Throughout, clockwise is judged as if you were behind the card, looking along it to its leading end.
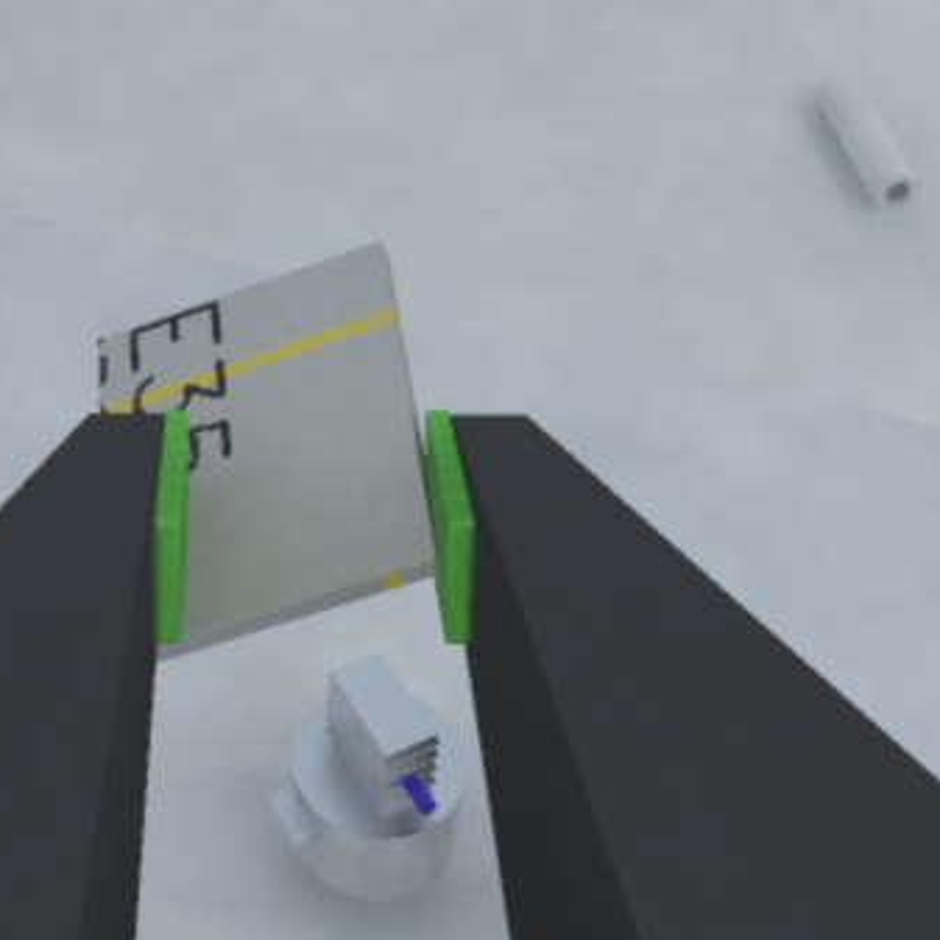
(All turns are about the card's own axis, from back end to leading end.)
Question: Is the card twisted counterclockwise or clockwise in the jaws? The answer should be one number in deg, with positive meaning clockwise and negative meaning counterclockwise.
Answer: -22
